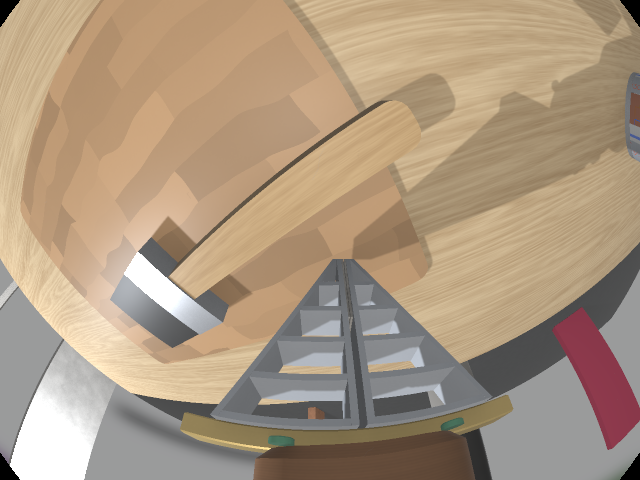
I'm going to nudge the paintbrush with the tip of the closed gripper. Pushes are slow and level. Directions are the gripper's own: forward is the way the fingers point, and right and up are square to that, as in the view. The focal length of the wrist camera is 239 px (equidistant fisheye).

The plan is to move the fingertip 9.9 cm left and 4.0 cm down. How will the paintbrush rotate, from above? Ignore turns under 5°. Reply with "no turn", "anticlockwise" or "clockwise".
clockwise
